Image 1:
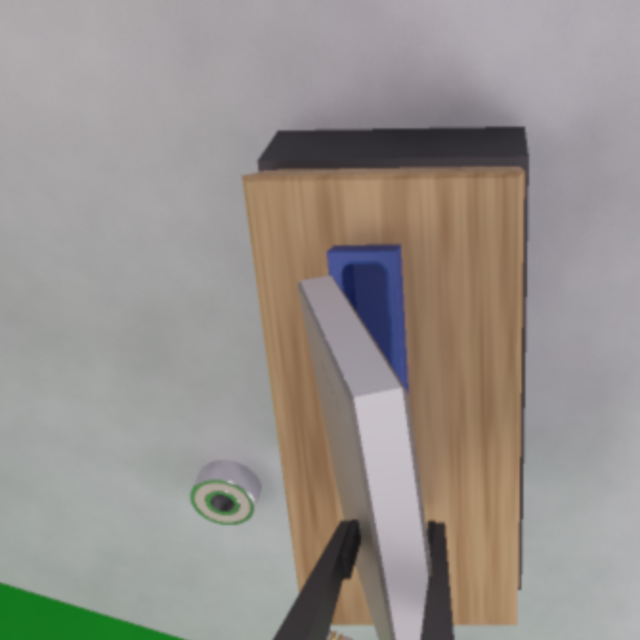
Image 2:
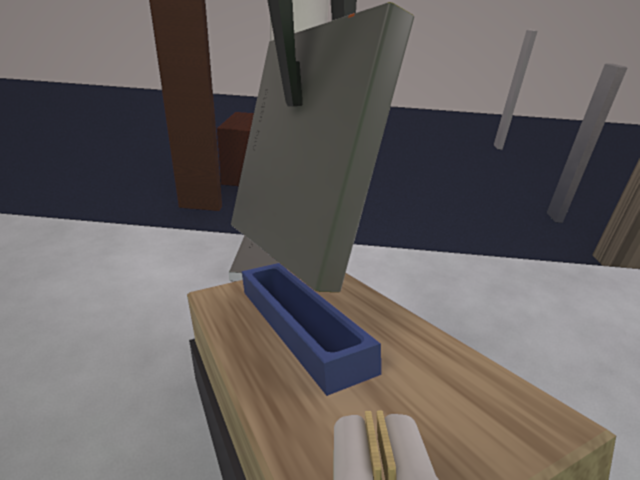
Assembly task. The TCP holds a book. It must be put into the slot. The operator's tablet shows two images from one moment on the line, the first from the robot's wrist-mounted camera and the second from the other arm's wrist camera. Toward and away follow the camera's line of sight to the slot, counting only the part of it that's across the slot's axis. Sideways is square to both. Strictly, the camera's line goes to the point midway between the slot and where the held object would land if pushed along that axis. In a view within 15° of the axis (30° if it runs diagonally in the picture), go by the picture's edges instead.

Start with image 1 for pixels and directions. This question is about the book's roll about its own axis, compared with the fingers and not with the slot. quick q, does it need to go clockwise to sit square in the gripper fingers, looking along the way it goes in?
yes
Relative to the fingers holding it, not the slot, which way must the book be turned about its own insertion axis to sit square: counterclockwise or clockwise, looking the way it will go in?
Clockwise
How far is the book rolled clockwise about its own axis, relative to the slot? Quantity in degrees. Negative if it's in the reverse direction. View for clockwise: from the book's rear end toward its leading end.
-4.5
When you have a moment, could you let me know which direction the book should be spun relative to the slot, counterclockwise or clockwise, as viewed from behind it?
Clockwise
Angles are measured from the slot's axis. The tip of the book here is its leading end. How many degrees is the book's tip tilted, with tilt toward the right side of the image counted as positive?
-17.9°
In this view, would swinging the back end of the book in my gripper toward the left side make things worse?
No
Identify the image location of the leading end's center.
x=341, y=420
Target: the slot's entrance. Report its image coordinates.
x=372, y=402
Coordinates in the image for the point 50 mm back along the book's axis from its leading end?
x=375, y=504
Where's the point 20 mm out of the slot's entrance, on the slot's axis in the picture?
x=363, y=426
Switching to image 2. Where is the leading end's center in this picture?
x=275, y=252
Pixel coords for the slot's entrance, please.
x=295, y=298
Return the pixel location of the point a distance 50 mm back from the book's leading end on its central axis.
x=304, y=125
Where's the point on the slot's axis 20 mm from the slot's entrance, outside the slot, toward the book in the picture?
x=291, y=252
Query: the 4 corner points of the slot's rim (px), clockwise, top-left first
x=250, y=271, x=275, y=266, x=364, y=340, x=329, y=352
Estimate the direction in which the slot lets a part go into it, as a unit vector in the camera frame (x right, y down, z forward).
[0.07, 0.96, 0.28]
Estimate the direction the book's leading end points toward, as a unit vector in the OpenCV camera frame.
[-0.24, 0.95, 0.18]
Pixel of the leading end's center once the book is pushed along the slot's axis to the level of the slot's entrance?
x=280, y=300
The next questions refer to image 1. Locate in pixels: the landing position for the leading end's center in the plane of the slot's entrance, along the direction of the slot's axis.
x=353, y=395
